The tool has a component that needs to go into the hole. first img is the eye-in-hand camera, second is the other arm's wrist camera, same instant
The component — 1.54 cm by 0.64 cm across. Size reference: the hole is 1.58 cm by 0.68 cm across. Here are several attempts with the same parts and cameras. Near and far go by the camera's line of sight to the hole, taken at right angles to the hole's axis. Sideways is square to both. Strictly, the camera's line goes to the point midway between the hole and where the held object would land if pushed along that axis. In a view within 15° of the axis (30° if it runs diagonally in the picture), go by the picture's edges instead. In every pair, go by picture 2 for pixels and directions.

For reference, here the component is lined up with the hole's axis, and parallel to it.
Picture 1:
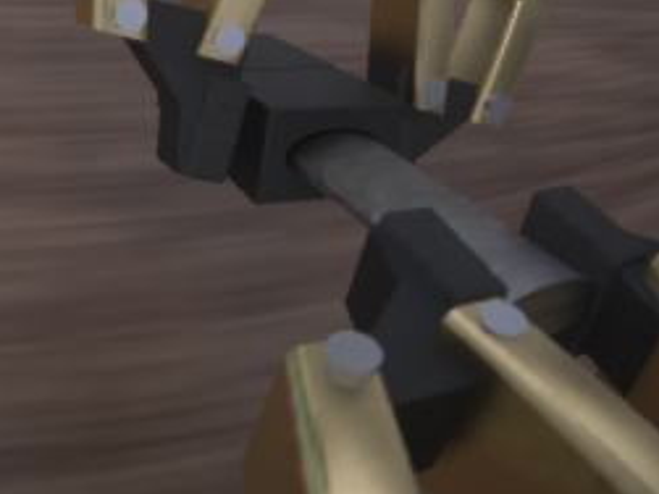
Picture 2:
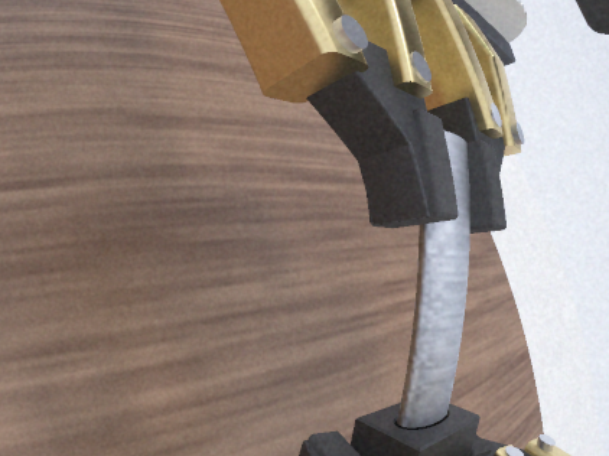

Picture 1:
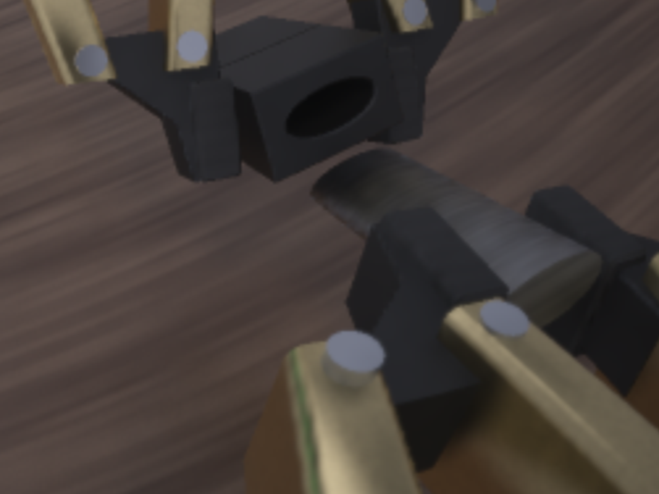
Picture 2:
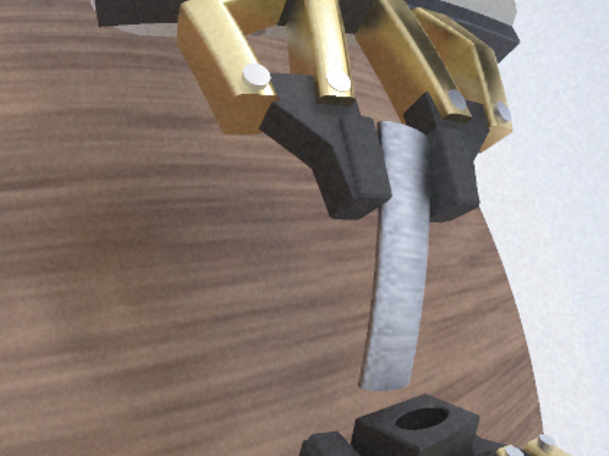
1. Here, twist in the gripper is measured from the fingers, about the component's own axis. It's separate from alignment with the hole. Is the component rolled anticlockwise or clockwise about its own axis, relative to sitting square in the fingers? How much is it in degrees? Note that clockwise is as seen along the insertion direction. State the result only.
Anticlockwise, 20.1 degrees
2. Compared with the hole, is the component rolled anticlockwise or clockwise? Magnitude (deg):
Clockwise, 0.9 degrees
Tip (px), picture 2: (384, 384)
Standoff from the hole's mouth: 0.003 m

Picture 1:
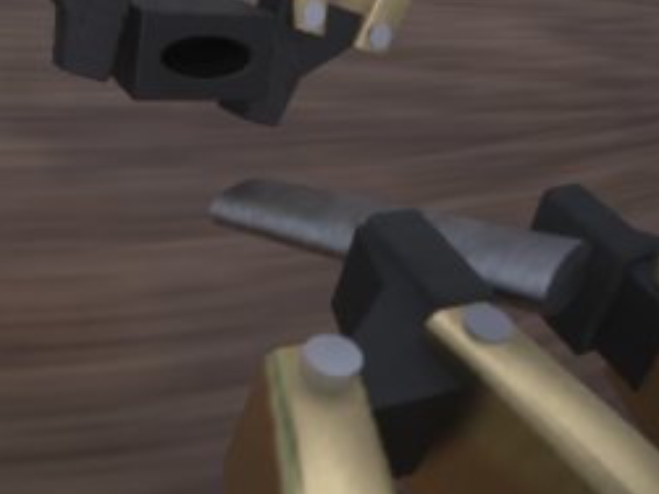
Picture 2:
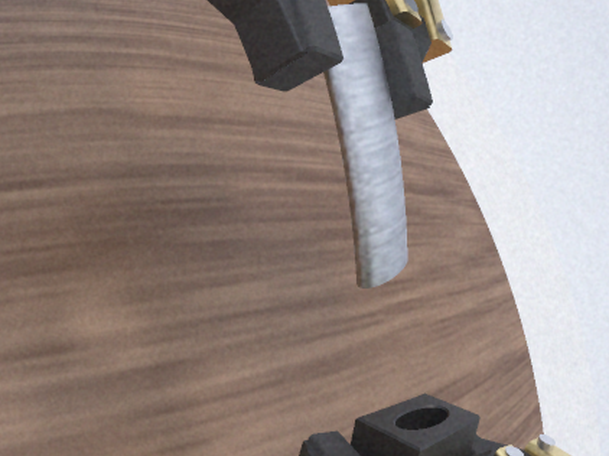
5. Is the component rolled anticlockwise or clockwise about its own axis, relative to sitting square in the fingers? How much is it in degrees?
Anticlockwise, 2.1 degrees
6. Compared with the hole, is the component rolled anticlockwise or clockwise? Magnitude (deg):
Anticlockwise, 1.9 degrees
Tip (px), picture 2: (383, 270)
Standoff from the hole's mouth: 0.023 m

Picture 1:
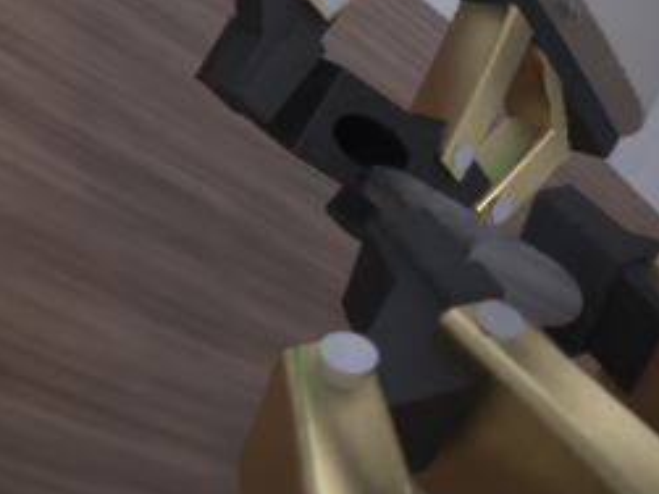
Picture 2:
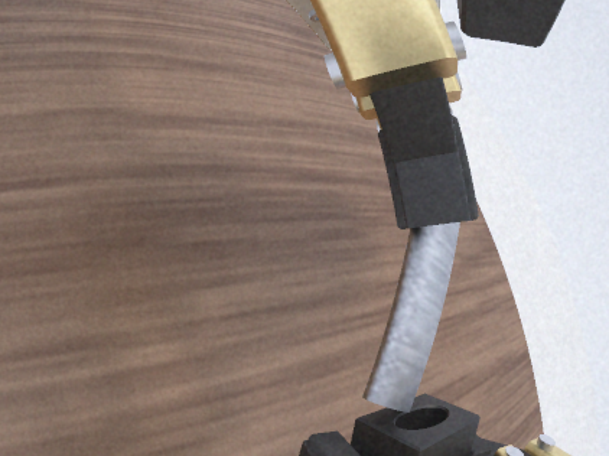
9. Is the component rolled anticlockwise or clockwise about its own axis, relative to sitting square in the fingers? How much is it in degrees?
Clockwise, 27.0 degrees
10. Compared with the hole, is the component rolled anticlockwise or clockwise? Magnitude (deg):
Anticlockwise, 4.4 degrees
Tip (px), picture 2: (387, 404)
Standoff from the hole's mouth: 0.003 m

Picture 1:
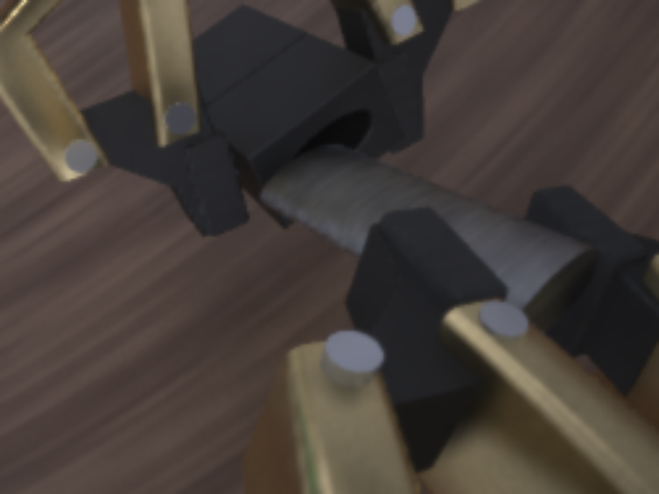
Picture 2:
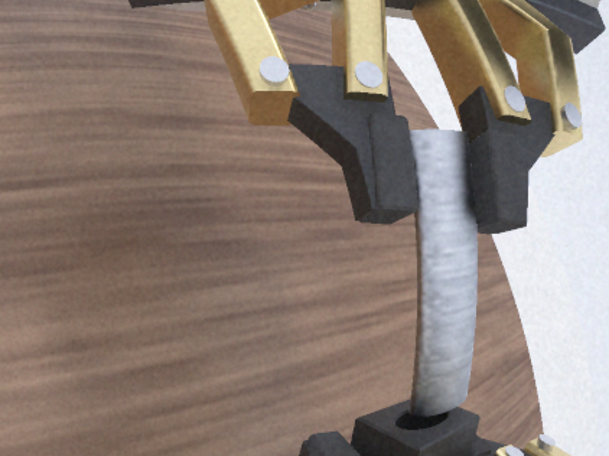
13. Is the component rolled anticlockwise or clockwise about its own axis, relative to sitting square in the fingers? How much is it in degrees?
Anticlockwise, 21.5 degrees
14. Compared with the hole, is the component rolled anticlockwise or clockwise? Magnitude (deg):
Clockwise, 13.3 degrees
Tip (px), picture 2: (439, 403)
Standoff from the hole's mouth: 0.001 m
